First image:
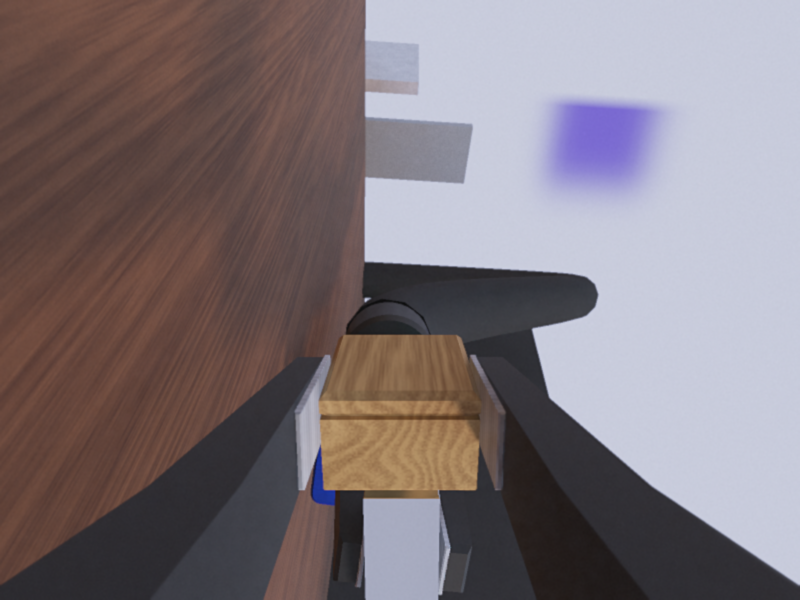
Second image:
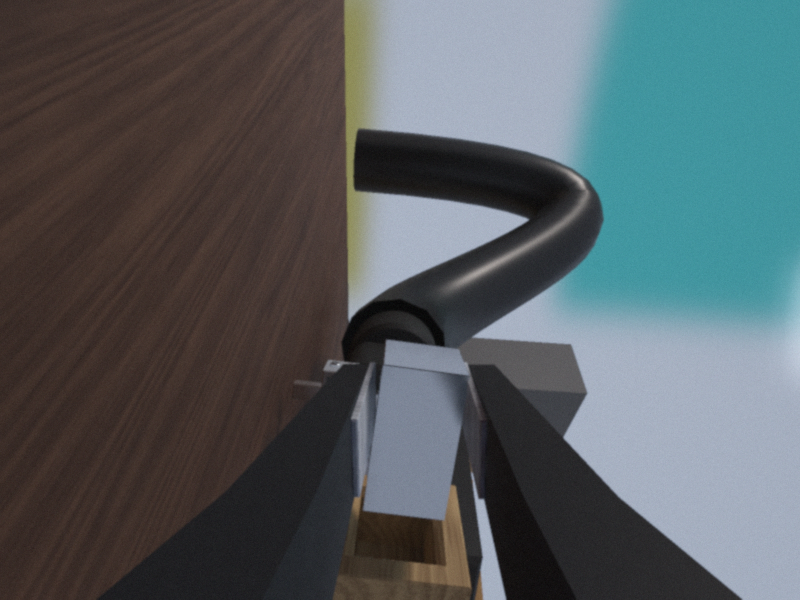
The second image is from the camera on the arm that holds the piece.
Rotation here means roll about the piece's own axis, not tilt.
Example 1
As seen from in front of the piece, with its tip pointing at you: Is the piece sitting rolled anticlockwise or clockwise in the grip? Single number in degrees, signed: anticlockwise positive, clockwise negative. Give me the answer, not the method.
-2
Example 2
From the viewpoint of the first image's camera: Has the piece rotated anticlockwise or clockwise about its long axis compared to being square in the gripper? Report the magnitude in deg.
clockwise, 2°
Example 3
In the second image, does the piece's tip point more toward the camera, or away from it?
away
